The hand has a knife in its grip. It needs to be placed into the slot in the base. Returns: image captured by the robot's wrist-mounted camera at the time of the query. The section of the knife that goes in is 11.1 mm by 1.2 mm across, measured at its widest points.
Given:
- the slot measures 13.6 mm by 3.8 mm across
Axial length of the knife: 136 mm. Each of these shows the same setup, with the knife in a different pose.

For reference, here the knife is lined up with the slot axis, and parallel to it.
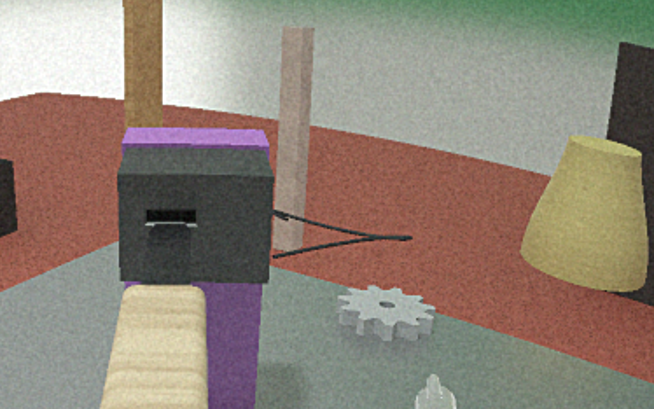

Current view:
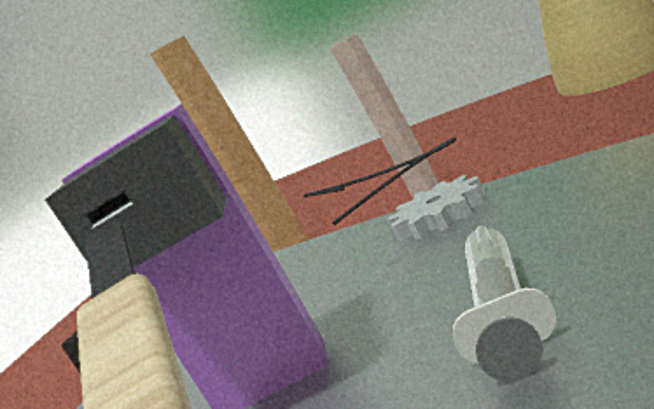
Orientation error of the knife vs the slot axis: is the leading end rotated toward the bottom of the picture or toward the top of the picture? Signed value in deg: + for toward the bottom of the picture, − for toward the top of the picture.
-5
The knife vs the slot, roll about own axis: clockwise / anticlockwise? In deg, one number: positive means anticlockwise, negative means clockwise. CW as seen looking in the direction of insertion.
-1
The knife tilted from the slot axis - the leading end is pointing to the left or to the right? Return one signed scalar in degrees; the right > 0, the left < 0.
-13
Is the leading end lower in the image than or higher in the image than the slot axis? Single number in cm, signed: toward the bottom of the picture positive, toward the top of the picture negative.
0.1
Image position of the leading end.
(102, 227)
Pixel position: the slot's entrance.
(108, 208)
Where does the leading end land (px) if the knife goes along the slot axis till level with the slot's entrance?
(114, 211)
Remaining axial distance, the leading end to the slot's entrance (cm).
Unclear when looking along the axis: roughly 1.6 to 4.2 cm. A look from the side would settle it.

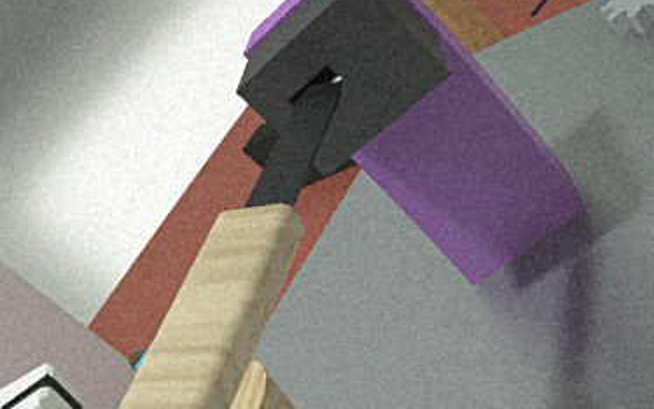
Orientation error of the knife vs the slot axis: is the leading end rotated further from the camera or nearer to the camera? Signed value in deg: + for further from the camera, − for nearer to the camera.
-13
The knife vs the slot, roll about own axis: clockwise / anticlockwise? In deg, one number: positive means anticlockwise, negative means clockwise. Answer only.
-25
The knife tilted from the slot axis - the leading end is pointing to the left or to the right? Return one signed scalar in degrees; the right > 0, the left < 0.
10
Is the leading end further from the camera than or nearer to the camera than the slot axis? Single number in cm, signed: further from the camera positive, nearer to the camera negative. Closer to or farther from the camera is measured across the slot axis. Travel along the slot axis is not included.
-0.3
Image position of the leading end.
(325, 84)
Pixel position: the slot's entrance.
(313, 89)
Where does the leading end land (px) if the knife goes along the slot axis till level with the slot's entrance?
(325, 78)
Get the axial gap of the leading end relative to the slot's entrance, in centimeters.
0.5

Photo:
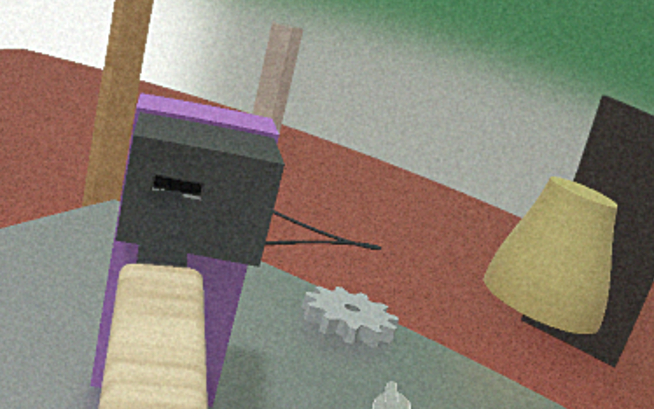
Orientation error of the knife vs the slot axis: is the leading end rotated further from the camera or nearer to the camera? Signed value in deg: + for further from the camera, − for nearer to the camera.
-4
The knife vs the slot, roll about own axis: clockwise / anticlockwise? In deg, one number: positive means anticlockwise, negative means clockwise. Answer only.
5
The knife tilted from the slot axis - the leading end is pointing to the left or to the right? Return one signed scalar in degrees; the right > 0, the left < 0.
-1
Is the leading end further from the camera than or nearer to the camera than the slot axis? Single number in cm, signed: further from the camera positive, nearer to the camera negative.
-0.2
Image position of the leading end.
(165, 191)
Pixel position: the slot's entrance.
(177, 186)
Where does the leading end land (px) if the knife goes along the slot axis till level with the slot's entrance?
(167, 178)
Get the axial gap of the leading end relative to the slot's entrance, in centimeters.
1.3

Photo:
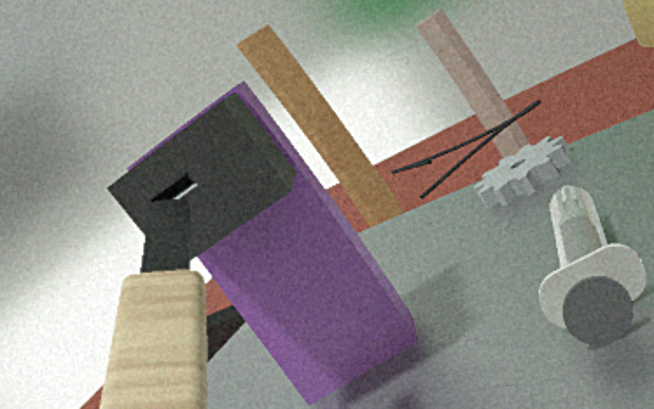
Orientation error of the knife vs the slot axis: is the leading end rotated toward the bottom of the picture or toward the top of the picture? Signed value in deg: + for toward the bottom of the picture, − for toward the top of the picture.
-8
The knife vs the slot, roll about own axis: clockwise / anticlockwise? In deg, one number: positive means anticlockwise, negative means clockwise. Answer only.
-34
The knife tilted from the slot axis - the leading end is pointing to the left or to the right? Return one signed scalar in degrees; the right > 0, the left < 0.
-9
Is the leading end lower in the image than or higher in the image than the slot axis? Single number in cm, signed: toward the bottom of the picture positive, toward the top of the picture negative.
-0.1
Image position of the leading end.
(170, 200)
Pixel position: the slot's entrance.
(171, 192)
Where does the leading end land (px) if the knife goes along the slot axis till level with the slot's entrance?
(181, 188)
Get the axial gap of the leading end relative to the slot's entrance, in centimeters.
1.7

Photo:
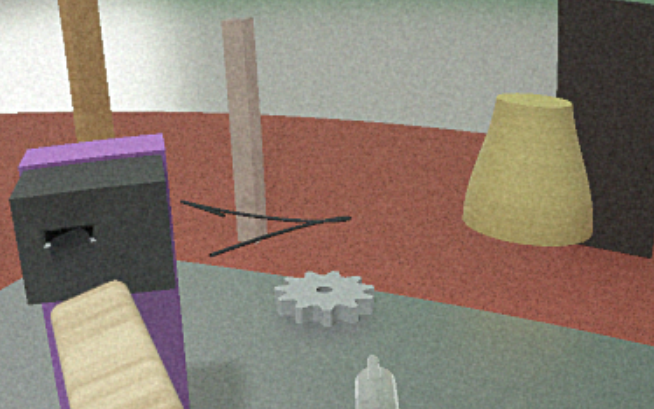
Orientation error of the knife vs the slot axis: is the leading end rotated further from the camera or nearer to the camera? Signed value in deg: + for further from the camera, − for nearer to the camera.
3
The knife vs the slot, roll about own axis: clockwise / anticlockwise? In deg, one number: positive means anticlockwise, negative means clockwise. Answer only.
15
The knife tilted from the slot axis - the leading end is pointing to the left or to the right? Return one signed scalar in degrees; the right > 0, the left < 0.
-9
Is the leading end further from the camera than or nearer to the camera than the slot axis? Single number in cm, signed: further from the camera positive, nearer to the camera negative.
-0.2
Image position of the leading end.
(66, 234)
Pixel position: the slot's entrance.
(68, 235)
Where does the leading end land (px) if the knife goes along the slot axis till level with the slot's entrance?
(67, 228)
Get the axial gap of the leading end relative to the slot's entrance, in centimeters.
0.5

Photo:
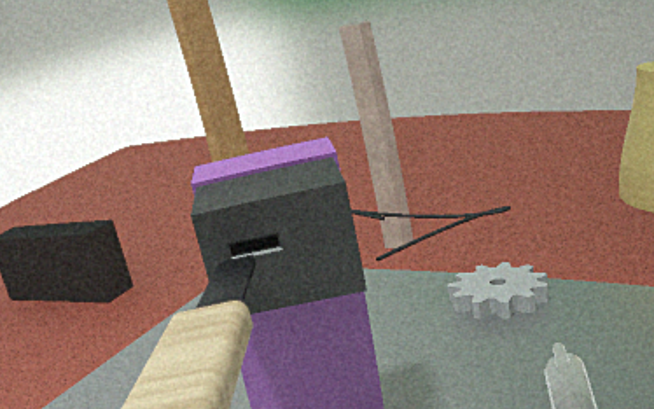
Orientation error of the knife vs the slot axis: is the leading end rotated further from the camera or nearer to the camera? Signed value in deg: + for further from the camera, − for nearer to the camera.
4
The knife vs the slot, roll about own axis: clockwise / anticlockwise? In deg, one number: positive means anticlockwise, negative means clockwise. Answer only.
2
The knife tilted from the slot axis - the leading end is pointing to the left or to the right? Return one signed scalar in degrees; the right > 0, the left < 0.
6
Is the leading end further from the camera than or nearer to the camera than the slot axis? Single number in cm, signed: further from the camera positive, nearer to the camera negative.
0.3
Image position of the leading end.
(238, 258)
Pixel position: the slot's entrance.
(254, 246)
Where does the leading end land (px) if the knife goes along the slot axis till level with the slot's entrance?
(238, 256)
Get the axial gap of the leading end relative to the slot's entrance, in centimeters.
0.2
